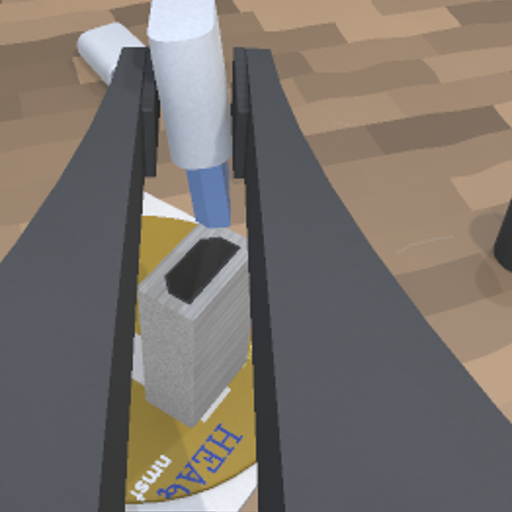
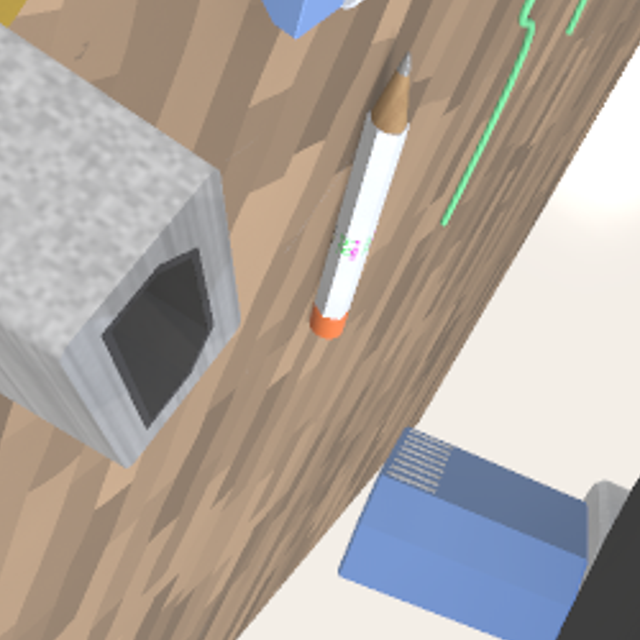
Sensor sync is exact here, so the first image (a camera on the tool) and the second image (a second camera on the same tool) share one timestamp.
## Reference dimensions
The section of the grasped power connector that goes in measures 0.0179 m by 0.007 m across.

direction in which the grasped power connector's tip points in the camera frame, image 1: [0.13, 0.84, 0.53]
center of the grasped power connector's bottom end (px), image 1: [213, 200]
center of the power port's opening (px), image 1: [199, 266]
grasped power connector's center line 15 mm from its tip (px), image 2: [561, 564]
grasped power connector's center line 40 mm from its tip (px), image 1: [183, 25]
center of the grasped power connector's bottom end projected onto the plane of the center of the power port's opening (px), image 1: [211, 254]
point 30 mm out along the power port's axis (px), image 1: [201, 163]
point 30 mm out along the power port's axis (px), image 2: [541, 574]
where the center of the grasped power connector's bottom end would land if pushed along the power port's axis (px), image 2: [173, 361]
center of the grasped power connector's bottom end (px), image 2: [376, 488]
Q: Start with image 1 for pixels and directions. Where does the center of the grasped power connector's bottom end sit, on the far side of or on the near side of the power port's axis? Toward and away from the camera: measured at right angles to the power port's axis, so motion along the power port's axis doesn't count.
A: far side
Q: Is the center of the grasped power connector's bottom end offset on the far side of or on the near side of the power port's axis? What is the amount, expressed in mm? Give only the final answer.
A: far side, 3.6 mm
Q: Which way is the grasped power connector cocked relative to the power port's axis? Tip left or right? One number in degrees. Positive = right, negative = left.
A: +9
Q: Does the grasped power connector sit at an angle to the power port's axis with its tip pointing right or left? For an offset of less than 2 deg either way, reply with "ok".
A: right
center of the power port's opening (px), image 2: [167, 337]
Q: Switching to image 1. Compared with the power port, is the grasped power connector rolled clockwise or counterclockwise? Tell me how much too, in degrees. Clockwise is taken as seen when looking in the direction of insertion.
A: counterclockwise, 35 deg
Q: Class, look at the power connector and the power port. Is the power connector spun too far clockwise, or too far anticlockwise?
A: anticlockwise
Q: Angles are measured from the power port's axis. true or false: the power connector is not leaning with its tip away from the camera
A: true
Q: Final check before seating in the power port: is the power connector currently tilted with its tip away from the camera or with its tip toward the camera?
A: It is tilted with its tip 5° toward the camera.
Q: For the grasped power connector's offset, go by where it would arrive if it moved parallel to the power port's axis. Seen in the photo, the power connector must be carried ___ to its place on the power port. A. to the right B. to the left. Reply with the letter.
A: B
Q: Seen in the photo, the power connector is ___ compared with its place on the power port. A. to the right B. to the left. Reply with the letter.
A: A
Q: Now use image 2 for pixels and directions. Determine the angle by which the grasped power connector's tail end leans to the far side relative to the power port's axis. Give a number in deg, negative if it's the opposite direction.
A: +2
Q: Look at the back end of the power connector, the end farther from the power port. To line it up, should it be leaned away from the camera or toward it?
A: Toward it
